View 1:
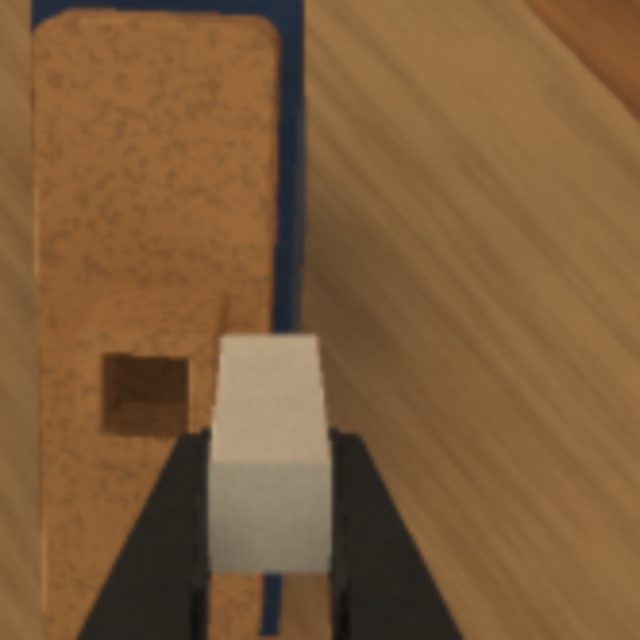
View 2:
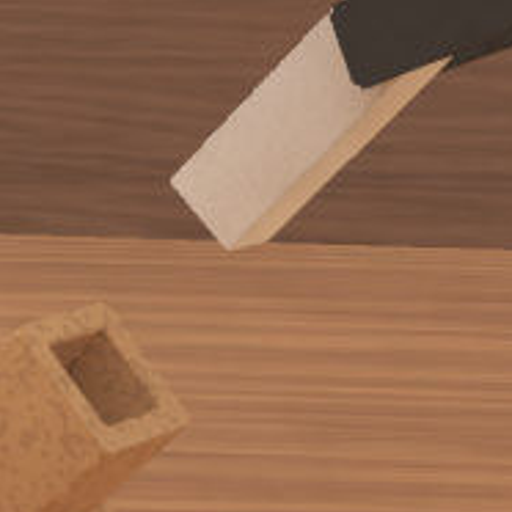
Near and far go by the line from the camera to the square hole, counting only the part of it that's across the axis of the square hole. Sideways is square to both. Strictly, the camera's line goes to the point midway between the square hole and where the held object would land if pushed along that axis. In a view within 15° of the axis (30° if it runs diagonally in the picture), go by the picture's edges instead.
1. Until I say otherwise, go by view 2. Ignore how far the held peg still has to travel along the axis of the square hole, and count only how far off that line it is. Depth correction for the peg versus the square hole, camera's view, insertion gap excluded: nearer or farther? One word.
nearer
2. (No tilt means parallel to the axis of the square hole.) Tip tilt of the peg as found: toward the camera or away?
As found, the tip is tilted 4° toward the camera.
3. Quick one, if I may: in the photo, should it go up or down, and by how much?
Down, 4.9 mm
